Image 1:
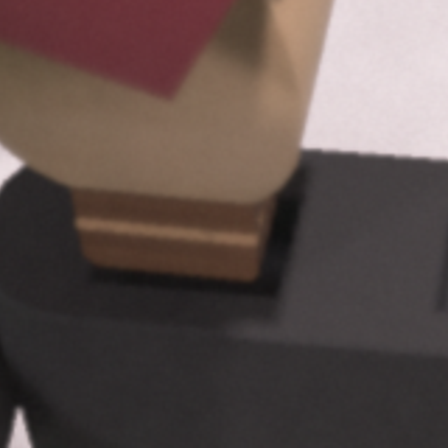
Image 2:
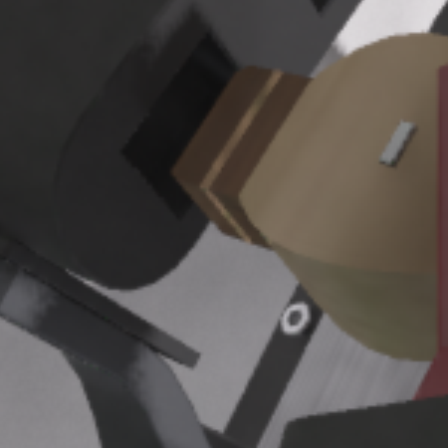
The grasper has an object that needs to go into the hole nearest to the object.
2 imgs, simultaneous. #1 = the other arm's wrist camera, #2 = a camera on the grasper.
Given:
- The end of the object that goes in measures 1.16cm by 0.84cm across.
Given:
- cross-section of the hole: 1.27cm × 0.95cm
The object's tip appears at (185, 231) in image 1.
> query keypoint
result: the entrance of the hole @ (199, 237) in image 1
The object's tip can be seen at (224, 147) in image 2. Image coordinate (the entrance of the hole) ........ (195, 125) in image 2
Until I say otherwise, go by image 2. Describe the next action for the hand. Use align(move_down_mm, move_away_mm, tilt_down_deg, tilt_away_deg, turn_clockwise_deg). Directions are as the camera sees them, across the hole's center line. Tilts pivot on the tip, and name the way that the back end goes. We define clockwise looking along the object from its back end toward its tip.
align(-1.1, -1.6, 1, -2, 1)
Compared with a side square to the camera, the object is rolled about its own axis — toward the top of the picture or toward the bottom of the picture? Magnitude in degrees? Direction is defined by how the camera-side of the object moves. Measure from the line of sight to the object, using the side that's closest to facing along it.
26 degrees up
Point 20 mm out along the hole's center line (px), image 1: (164, 5)
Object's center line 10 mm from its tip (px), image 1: (172, 122)
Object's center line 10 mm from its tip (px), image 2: (319, 173)
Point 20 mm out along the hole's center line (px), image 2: (387, 181)
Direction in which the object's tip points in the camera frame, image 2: [-0.82, -0.28, 0.50]
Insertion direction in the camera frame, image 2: [-0.79, -0.30, 0.54]
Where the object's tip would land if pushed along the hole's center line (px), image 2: (203, 141)
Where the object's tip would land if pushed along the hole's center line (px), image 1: (189, 256)
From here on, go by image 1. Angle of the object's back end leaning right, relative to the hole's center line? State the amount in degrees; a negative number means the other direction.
1
